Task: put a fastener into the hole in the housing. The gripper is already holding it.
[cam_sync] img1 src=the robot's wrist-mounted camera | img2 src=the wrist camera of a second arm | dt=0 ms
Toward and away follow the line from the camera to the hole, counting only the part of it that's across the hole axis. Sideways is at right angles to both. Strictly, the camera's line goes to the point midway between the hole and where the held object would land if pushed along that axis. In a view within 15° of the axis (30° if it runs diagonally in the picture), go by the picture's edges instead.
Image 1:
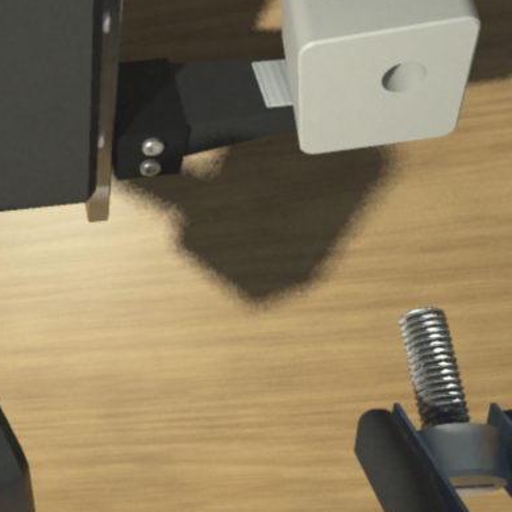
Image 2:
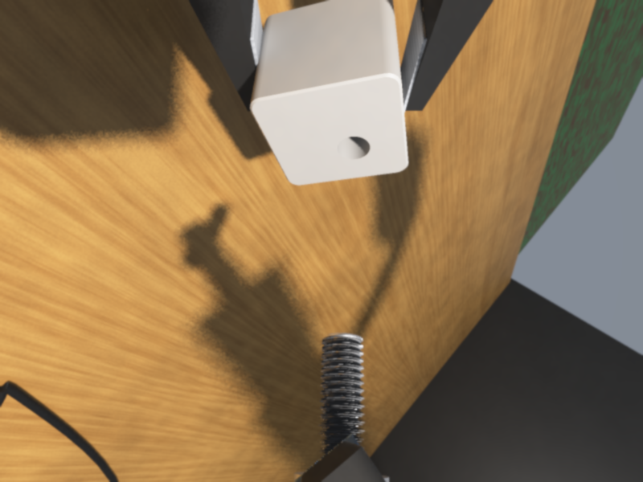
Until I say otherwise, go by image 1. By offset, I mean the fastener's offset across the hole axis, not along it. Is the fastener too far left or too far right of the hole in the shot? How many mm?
Left, 6.9 mm
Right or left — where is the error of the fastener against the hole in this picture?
Left
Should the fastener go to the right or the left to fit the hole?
It should go to the right.
